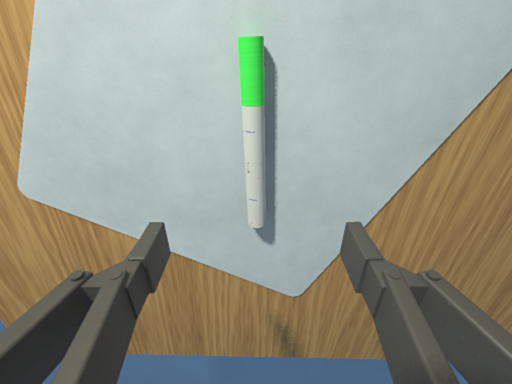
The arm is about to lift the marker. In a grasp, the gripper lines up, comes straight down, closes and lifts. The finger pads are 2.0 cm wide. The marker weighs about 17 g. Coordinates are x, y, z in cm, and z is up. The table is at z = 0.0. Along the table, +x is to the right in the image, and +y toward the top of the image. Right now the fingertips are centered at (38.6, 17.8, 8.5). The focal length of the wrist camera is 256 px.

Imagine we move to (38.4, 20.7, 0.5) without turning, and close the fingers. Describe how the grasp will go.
It's held firmly, and lifts cleanly.

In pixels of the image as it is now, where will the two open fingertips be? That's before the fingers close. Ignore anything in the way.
(190, 138) and (314, 138)

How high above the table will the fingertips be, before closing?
0.5 cm
